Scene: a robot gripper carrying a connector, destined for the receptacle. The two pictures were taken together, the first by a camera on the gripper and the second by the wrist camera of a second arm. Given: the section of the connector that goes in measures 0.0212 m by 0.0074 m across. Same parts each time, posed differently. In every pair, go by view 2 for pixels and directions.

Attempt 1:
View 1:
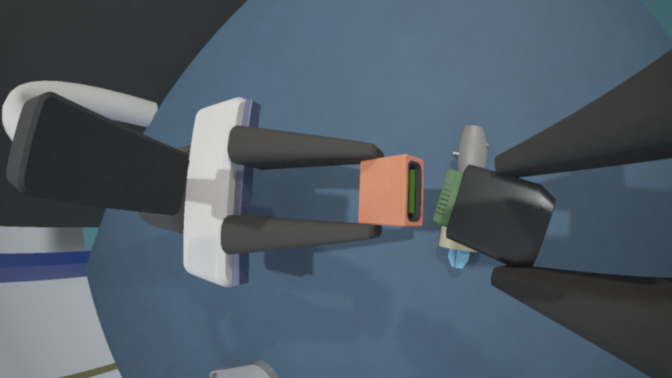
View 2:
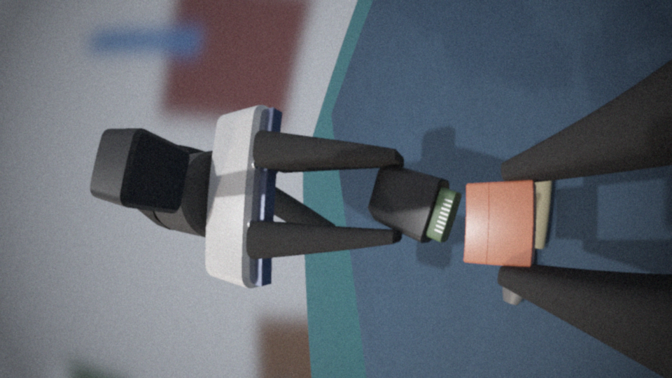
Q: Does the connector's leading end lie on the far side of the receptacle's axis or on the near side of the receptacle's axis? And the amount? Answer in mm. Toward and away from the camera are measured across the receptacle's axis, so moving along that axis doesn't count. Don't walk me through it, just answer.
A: 5.2 mm to the far side
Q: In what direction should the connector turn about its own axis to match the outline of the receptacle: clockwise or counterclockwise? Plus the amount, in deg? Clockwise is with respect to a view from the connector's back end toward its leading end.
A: 0°
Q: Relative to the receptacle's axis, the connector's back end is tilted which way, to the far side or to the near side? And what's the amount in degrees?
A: 1° to the far side
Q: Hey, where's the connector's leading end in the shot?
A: (451, 218)
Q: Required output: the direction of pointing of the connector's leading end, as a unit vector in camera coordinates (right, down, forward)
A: [0.61, 0.27, -0.75]

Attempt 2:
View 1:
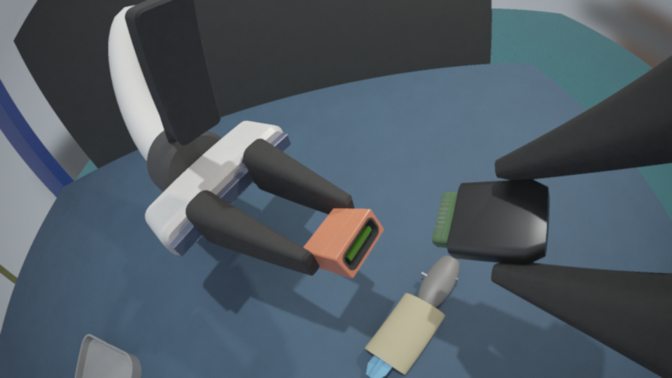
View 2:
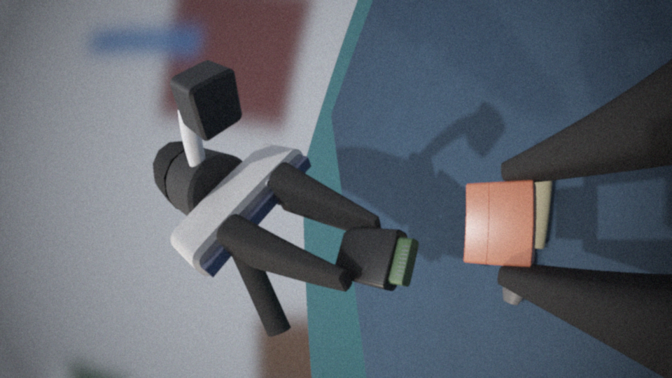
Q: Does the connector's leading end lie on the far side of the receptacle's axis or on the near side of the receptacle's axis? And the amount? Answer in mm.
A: 5.7 mm to the far side
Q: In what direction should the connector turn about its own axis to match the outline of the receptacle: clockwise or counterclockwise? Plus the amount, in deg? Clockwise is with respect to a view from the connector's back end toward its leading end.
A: 18° clockwise
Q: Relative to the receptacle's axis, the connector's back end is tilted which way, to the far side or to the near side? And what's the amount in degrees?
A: 0°
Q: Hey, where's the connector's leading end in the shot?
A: (411, 262)
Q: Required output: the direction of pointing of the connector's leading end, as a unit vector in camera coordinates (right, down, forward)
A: [0.67, -0.04, -0.74]

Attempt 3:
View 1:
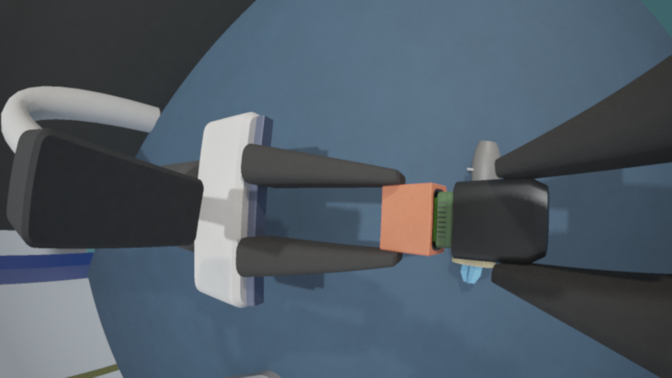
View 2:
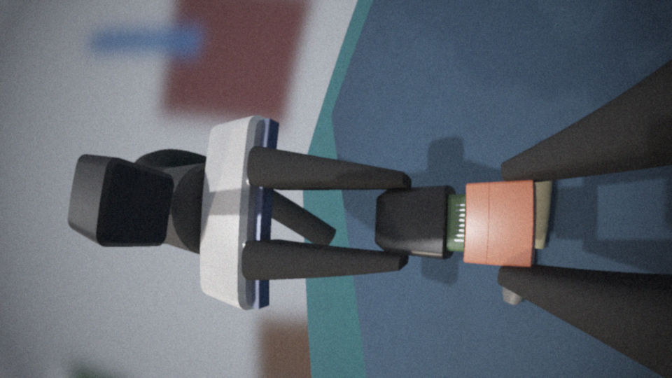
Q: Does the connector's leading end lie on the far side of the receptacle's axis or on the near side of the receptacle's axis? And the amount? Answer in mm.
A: 0.0 mm
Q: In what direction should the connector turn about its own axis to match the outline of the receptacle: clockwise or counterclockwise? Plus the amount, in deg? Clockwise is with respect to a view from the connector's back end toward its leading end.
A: 0°
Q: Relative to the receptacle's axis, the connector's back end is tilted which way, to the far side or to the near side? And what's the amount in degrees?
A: 0°
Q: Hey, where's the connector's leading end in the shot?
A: (468, 222)
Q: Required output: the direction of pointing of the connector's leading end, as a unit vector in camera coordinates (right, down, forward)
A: [0.67, -0.04, -0.74]
